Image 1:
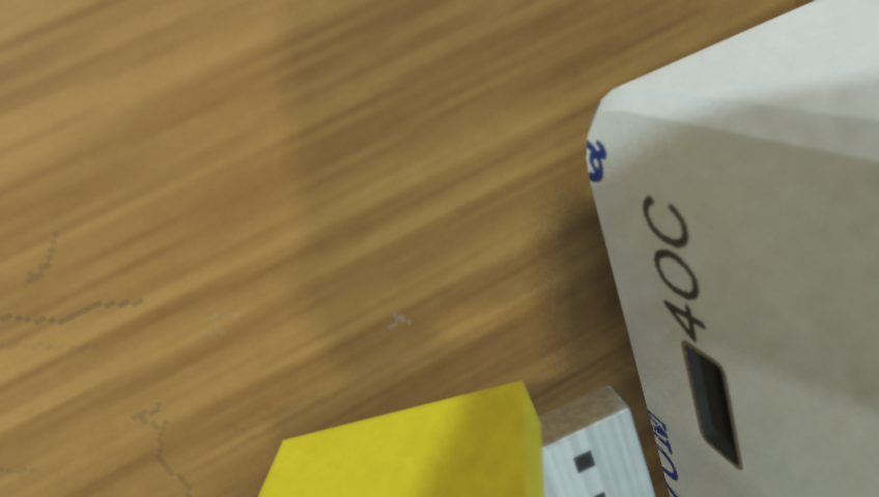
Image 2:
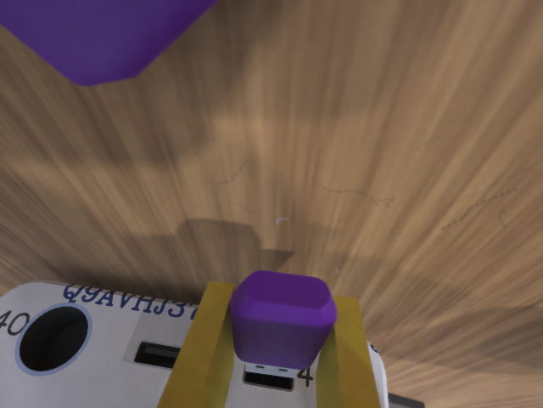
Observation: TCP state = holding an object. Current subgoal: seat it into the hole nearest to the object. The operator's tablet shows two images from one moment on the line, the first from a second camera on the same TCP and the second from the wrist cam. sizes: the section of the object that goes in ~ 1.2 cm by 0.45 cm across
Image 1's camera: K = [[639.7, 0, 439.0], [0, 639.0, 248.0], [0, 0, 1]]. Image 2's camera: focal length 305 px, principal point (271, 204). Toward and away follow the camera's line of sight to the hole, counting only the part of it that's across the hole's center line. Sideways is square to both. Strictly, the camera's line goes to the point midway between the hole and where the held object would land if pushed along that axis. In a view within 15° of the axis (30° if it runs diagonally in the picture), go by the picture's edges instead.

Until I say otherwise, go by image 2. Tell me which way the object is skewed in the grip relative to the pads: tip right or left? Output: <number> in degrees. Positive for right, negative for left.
-2
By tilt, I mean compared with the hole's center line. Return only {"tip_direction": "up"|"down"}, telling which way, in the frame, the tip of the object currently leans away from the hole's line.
{"tip_direction": "down"}
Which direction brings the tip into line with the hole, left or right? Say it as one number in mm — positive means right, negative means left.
0
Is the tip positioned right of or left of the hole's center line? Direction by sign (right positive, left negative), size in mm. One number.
0
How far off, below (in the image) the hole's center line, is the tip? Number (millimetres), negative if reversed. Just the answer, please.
-1
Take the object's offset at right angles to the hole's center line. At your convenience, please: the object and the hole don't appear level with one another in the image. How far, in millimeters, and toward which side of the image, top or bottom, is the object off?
Toward the top, 1 mm
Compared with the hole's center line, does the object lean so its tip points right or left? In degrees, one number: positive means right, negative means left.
0
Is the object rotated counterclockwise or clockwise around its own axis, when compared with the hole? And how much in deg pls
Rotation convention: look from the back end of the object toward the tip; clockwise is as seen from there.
2° counterclockwise
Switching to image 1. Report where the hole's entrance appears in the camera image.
(712, 405)
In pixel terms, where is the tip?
(633, 442)
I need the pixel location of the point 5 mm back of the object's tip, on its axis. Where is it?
(587, 464)
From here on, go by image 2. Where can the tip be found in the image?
(271, 364)
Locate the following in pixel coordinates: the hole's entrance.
(269, 374)
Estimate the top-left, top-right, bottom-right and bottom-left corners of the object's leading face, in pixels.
(248, 351), (296, 358), (295, 378), (245, 371)
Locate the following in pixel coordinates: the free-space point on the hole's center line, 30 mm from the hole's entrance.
(276, 346)
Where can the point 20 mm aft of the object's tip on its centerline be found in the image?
(277, 335)
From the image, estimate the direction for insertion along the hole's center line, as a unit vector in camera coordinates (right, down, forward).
[-0.05, 0.62, 0.79]
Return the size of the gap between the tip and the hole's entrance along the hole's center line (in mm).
9
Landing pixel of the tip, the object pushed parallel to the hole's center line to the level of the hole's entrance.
(269, 371)
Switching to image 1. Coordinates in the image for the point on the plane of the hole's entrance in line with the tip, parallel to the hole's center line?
(707, 401)
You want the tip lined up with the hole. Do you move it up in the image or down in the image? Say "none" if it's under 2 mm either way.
none
